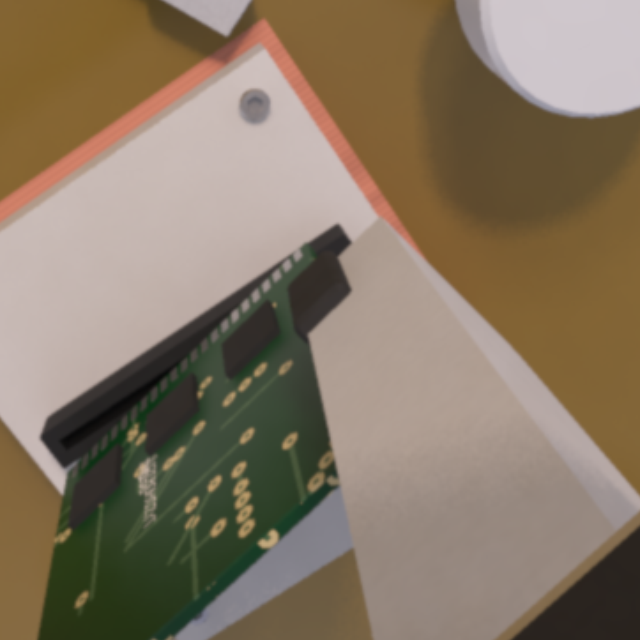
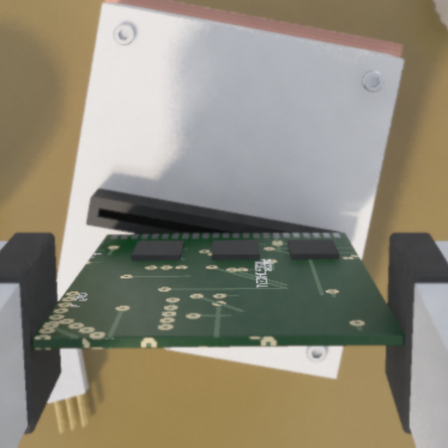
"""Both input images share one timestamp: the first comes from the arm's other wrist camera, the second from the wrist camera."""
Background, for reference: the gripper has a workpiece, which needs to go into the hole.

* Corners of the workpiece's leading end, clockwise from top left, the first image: (69, 469), (303, 243), (311, 251), (77, 476)
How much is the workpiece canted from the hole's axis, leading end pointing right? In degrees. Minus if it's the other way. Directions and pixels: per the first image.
-2.3
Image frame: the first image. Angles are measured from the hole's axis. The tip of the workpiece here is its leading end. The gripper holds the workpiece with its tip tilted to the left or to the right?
The tip is tilted to the left.
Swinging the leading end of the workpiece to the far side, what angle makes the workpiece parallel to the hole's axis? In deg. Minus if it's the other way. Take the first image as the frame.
3.1
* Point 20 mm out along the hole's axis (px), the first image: (199, 408)
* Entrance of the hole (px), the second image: (216, 233)
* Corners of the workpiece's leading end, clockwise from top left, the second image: (109, 233), (342, 232), (342, 240), (109, 241)
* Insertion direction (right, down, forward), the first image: [-0.03, -0.22, 0.98]
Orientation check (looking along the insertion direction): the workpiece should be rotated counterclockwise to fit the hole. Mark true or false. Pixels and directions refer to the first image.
False
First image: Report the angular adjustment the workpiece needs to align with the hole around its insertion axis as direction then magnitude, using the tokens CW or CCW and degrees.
CW 10.7
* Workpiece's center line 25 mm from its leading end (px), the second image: (224, 272)
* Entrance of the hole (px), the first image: (201, 353)
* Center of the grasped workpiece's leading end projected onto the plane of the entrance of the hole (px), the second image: (226, 236)
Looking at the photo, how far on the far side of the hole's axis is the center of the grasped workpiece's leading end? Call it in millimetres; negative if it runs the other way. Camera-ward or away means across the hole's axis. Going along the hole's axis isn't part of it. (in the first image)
1
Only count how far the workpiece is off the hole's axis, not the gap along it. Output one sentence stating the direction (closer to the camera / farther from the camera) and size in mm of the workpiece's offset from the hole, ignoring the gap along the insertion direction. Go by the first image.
The workpiece is 1 mm farther from the camera.
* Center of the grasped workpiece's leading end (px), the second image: (226, 237)
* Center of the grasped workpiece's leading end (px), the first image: (187, 362)
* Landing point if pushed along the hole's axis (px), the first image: (187, 361)
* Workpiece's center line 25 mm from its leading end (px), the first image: (191, 446)
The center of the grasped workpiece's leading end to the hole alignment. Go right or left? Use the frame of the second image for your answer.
Left
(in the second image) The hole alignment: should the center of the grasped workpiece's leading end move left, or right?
Left
